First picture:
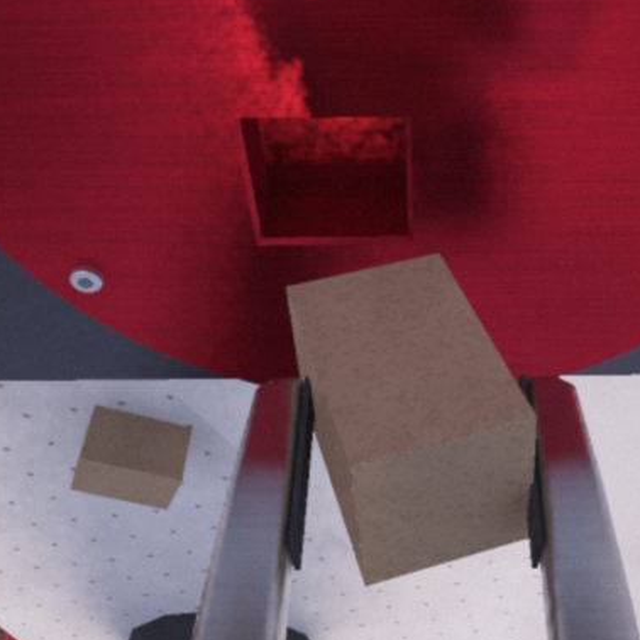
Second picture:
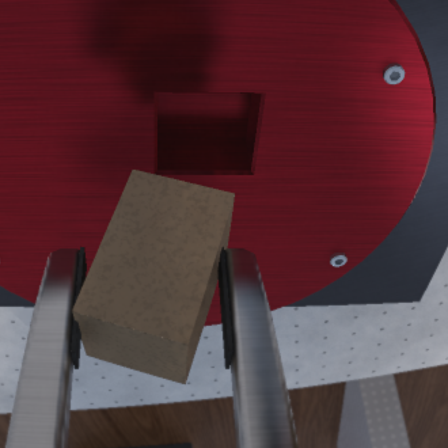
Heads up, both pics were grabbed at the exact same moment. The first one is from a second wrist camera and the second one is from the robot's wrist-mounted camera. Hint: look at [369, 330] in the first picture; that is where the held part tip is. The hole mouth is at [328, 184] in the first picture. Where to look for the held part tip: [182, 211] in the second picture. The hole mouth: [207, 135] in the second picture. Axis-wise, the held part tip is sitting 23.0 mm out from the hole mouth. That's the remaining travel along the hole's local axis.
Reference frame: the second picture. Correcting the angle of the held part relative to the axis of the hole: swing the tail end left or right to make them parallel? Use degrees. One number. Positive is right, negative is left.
19
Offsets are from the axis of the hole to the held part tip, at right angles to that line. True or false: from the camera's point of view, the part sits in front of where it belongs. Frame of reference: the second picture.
True
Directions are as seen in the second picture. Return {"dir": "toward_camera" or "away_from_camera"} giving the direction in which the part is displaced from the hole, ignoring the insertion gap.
{"dir": "toward_camera"}
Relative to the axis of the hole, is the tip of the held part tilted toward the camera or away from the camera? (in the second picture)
toward
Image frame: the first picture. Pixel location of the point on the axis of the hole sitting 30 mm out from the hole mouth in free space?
[311, 370]
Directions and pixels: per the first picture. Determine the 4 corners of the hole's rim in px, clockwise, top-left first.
[238, 122], [405, 120], [408, 239], [261, 241]
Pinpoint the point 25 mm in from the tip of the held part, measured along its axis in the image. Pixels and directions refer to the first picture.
[441, 490]
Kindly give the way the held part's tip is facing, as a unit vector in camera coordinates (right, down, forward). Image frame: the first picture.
[-0.31, -0.58, 0.75]
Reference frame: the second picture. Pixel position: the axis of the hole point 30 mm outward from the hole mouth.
[218, 248]
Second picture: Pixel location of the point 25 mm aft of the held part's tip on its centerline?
[136, 340]
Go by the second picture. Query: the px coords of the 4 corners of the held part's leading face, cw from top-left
[132, 169], [235, 193], [227, 249], [137, 226]
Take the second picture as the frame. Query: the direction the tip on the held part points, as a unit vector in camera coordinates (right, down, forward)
[0.31, -0.78, 0.55]
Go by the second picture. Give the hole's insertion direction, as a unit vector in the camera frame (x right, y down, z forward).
[0.00, -0.70, 0.71]
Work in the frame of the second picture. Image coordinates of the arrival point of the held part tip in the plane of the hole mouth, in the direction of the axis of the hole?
[178, 128]
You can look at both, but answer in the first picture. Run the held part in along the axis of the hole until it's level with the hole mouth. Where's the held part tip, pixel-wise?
[375, 194]
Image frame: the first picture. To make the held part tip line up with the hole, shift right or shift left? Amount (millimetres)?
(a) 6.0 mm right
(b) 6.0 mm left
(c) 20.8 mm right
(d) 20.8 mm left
b
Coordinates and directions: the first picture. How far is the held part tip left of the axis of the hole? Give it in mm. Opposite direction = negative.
-6.0
